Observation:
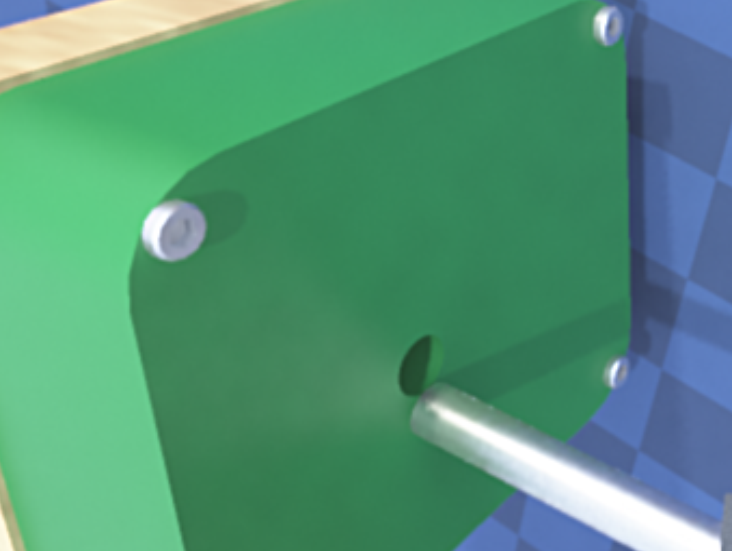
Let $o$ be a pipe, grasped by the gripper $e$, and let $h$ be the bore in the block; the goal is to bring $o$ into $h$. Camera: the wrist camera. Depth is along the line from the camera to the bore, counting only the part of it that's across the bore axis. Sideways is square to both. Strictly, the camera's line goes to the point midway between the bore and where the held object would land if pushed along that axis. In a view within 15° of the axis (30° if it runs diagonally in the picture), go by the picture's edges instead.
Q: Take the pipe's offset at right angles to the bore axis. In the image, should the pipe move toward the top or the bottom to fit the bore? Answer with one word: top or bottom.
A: top
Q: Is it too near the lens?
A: No
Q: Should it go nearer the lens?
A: Yes
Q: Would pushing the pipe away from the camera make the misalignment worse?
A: Yes
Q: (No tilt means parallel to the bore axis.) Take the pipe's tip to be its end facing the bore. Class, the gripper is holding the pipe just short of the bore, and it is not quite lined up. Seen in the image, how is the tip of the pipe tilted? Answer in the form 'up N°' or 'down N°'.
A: up 4°
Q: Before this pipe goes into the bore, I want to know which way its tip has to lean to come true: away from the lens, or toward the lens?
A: Away from the lens
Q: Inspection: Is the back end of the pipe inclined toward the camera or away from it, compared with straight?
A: The back end is inclined 4° away from the camera.
